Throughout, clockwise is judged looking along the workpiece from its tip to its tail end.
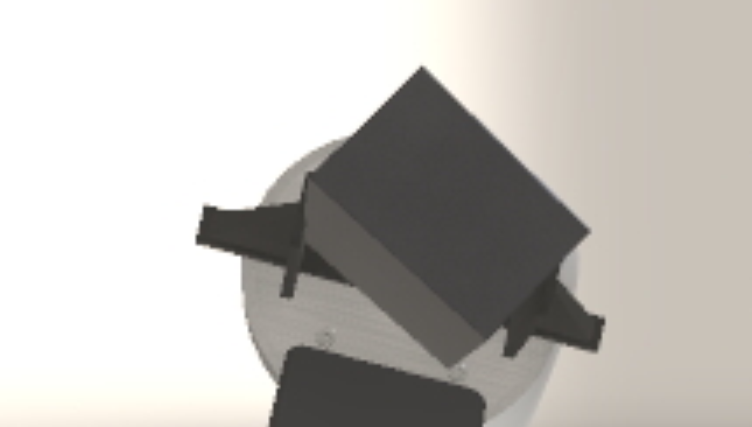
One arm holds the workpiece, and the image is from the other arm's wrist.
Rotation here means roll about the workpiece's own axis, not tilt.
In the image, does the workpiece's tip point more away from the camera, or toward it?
toward
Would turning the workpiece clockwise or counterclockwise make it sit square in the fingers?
counterclockwise
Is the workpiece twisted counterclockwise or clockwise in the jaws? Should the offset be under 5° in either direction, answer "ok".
clockwise
